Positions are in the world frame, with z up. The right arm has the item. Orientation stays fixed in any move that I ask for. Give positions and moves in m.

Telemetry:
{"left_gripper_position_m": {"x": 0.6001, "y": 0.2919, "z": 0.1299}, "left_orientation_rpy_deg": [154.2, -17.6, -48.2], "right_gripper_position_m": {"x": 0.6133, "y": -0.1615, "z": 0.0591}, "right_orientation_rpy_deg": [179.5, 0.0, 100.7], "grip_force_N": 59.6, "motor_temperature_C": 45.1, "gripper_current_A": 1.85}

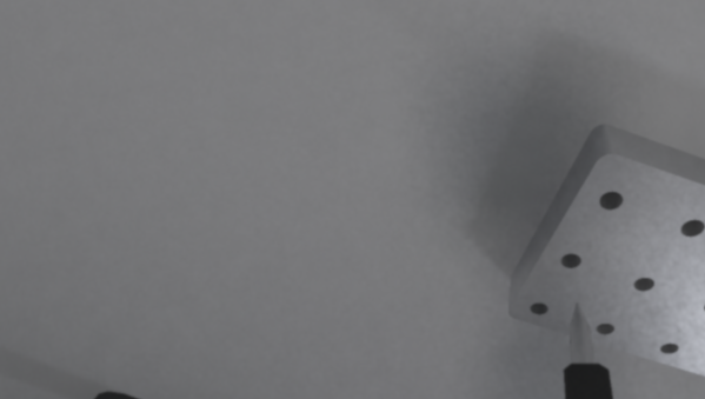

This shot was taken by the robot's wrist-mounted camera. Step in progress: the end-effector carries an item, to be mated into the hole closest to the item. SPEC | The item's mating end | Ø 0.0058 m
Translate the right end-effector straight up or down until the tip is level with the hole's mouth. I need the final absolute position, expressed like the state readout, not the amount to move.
{"x": 0.6133, "y": -0.1615, "z": 0.0396}

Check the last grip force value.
59.6 N

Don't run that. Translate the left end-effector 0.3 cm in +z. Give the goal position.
{"x": 0.6001, "y": 0.2919, "z": 0.1329}
